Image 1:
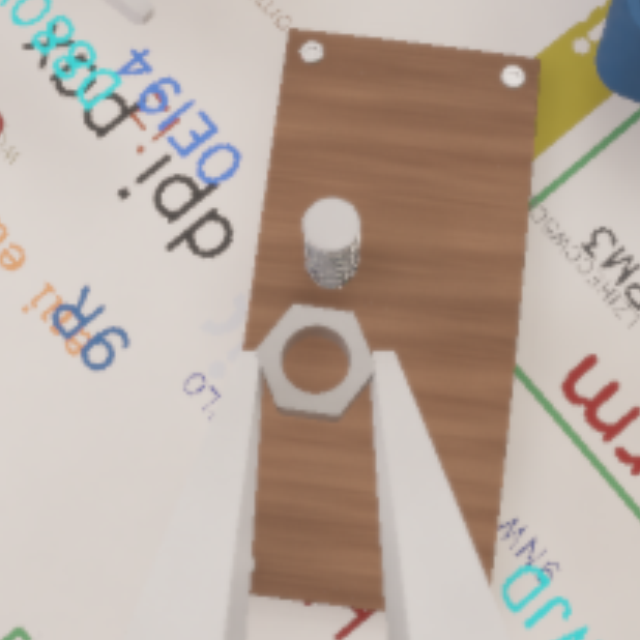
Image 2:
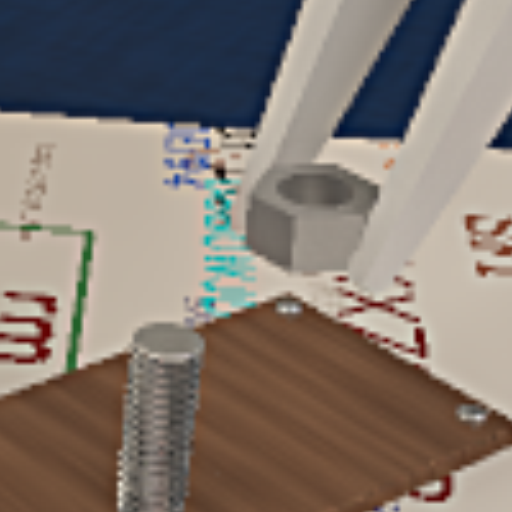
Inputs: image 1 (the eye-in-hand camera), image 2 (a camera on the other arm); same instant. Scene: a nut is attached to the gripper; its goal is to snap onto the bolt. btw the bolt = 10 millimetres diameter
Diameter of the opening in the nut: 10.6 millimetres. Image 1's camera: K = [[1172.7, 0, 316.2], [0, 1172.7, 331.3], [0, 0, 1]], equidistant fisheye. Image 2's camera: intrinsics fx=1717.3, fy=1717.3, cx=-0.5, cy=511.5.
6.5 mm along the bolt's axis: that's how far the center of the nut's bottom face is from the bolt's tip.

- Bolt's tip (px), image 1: (331, 224)
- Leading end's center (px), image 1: (315, 369)
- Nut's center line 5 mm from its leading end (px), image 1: (315, 363)
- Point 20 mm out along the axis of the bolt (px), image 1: (332, 189)
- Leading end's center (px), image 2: (308, 246)
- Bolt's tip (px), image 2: (168, 339)
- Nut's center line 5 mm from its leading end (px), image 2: (312, 213)
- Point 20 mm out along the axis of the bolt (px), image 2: (182, 201)
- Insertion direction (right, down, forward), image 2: [-0.04, 0.81, 0.58]
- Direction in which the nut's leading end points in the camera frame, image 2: [0.00, 0.80, 0.59]
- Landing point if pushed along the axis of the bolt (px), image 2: (302, 287)
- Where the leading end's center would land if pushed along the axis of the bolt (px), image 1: (316, 375)
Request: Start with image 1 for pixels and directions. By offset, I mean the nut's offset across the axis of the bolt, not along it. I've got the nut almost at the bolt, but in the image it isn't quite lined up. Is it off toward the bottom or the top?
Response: bottom
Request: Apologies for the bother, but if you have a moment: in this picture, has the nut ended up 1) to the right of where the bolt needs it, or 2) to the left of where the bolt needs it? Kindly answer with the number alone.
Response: 2
